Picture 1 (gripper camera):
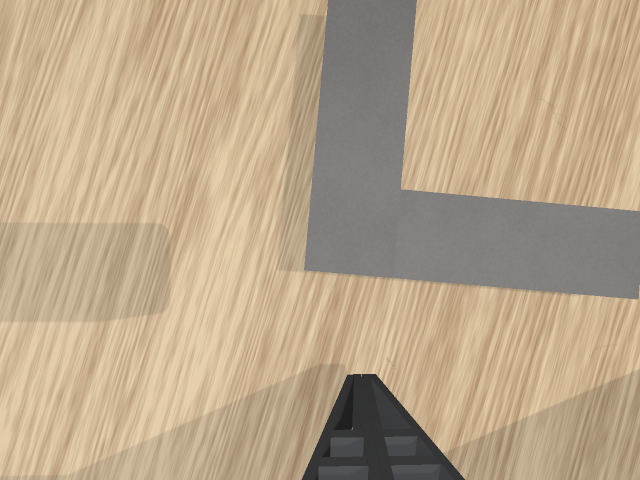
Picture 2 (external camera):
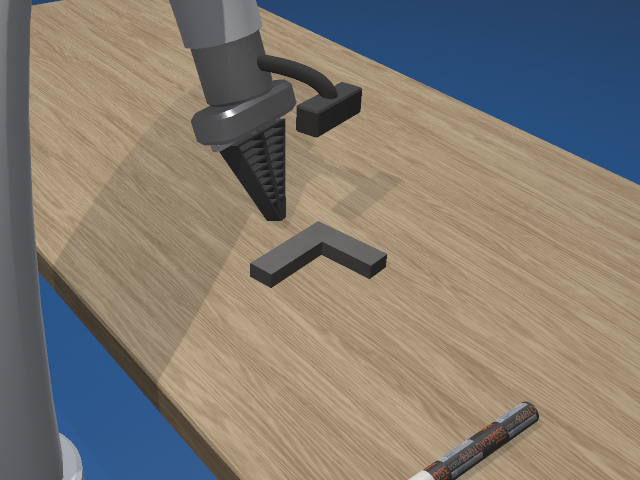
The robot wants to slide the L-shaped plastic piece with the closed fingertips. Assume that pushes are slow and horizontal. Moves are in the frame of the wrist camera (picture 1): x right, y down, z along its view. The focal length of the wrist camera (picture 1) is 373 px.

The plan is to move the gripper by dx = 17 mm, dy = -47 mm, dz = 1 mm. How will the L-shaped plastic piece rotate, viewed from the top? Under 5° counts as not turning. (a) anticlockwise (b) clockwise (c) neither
c
